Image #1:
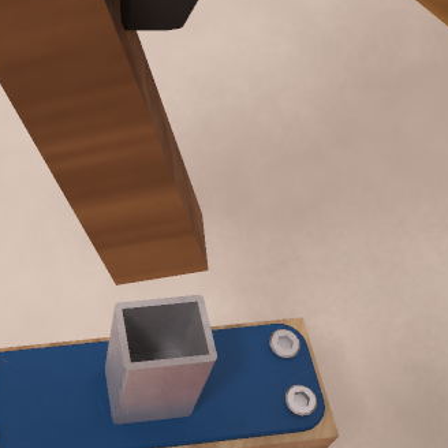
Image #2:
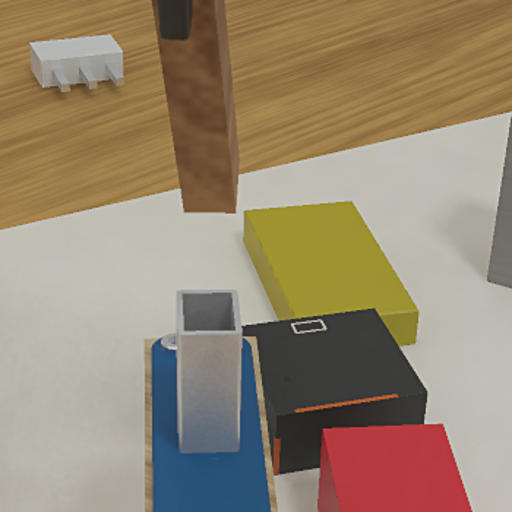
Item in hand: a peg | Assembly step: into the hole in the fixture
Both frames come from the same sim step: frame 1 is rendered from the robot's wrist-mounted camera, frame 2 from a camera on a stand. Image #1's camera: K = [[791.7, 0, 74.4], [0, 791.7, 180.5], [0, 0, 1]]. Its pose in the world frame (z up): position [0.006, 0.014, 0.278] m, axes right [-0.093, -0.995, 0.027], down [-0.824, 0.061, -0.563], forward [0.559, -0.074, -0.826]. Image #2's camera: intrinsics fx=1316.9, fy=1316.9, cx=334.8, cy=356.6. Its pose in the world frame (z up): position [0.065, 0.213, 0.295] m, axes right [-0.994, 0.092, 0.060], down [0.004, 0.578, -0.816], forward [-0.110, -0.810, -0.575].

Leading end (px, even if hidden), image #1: (161, 252)
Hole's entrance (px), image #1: (165, 331)
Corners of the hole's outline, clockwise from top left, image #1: (121, 308), (197, 301), (209, 354), (130, 362)
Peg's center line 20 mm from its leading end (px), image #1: (123, 170)
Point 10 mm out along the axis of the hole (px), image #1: (172, 306)
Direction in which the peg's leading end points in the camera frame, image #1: [0.32, 0.58, 0.75]
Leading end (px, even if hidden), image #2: (212, 189)
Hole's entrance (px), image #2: (208, 311)
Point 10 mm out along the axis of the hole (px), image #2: (208, 269)
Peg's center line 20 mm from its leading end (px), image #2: (203, 111)
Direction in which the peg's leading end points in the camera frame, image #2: [0.01, 0.57, 0.82]
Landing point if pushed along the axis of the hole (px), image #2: (211, 323)
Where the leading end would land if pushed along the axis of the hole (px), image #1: (141, 336)
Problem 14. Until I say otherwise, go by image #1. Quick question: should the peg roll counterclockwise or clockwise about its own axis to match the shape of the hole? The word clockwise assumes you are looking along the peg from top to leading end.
Counterclockwise
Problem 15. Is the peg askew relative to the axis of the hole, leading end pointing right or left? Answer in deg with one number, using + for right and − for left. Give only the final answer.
20.3
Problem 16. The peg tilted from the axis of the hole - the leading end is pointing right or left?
Right
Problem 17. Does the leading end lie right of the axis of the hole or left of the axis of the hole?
Left
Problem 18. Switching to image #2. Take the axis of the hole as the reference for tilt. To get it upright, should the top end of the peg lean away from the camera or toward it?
away
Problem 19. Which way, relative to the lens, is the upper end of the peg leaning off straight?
Toward the lens
